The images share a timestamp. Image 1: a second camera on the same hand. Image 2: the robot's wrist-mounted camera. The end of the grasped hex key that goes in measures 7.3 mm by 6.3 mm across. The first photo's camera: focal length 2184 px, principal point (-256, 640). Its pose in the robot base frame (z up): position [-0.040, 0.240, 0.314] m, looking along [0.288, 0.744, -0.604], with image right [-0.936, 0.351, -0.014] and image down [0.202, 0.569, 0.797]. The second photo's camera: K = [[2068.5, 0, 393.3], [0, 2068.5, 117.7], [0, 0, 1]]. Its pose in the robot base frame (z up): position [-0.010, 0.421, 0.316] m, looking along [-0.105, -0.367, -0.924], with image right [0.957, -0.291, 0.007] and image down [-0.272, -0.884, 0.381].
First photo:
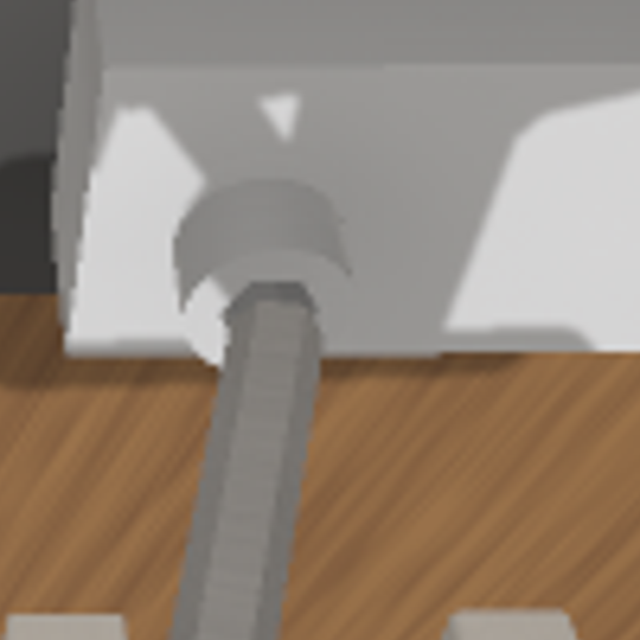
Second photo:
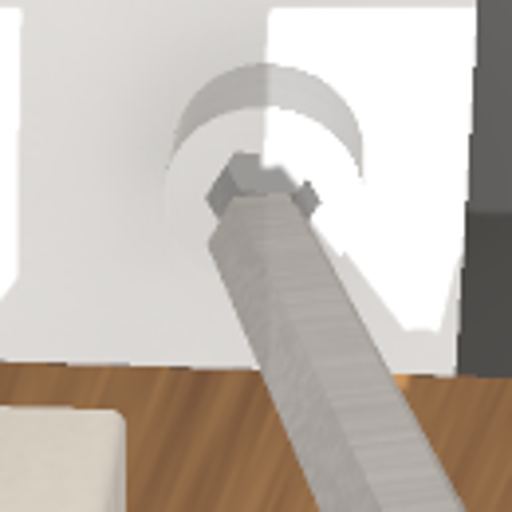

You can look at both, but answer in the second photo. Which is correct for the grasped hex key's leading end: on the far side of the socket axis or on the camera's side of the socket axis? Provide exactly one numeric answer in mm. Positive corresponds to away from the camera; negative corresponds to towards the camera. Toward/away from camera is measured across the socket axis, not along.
1
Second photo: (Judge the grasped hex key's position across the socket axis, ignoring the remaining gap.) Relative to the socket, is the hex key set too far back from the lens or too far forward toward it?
Too far back from the lens, 1 mm.
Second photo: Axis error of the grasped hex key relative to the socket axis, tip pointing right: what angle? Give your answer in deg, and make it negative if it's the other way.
-14
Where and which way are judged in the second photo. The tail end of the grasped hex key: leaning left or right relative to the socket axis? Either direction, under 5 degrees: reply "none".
right
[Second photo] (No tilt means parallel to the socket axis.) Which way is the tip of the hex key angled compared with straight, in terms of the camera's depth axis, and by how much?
Away from the camera, 3°
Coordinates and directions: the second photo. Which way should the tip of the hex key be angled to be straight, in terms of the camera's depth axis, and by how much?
Toward the camera, 3°
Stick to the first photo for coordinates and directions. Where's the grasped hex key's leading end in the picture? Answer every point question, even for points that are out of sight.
(277, 327)
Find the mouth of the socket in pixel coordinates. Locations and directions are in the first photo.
(269, 313)
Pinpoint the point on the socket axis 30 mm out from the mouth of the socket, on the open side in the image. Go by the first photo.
(325, 614)
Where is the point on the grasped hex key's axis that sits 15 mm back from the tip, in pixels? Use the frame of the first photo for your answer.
(252, 472)
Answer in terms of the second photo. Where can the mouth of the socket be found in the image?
(263, 199)
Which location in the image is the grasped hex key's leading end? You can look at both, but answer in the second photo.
(259, 235)
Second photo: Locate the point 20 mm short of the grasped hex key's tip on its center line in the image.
(328, 377)
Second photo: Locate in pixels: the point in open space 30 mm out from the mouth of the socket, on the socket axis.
(234, 432)
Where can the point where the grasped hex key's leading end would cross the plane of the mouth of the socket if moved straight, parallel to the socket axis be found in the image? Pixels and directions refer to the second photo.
(262, 216)
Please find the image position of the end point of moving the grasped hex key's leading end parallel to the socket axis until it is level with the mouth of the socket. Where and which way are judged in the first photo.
(272, 301)
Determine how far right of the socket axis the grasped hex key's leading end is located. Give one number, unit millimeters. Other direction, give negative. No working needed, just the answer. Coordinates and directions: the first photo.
0
